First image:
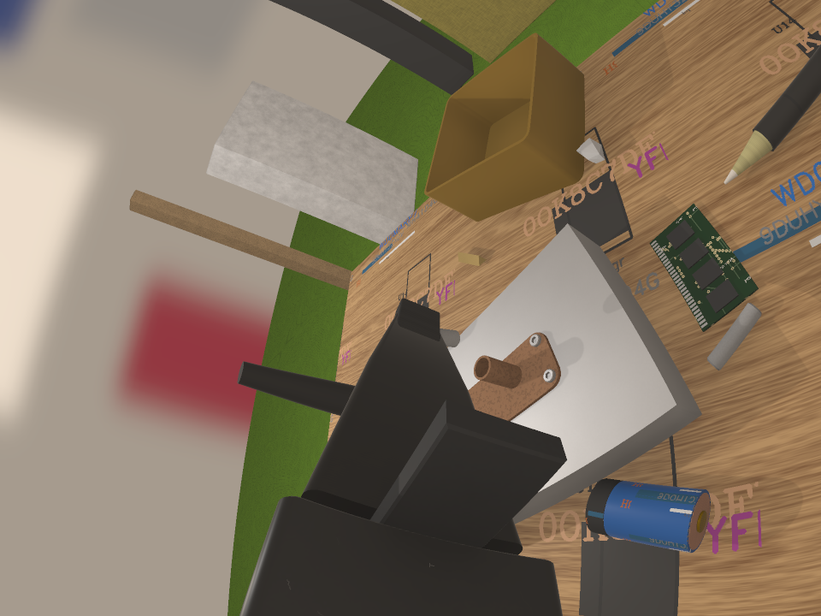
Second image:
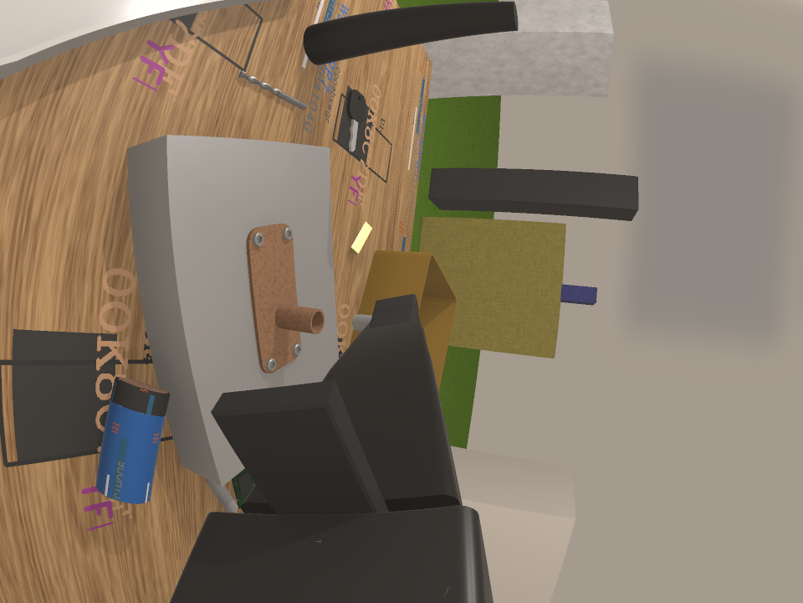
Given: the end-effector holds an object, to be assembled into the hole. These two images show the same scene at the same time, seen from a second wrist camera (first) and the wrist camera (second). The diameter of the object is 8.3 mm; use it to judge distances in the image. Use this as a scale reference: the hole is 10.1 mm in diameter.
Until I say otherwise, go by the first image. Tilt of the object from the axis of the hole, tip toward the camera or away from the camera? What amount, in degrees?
away, 3.4°

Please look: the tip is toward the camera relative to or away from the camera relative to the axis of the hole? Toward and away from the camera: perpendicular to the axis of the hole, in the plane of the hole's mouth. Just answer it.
away

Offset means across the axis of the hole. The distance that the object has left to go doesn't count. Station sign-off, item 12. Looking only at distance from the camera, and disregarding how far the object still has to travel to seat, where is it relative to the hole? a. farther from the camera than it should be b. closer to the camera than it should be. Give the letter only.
a

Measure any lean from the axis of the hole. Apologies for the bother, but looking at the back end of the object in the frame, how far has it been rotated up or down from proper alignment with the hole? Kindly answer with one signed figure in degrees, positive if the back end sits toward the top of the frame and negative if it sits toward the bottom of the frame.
-10.2°

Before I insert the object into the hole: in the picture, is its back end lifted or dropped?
Dropped

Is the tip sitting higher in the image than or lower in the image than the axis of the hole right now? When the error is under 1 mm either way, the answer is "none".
higher
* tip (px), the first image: (455, 338)
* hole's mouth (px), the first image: (481, 367)
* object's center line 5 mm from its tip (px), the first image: (447, 338)
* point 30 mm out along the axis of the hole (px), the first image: (432, 352)
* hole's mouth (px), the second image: (317, 321)
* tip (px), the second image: (356, 322)
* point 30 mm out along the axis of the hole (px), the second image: (372, 329)
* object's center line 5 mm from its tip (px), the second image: (364, 323)
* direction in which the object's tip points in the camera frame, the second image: [-0.84, -0.05, 0.53]
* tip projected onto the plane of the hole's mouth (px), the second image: (330, 318)
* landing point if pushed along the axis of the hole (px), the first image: (479, 347)

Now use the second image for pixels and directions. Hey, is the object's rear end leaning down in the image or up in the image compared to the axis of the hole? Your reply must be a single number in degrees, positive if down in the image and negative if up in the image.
-1.5
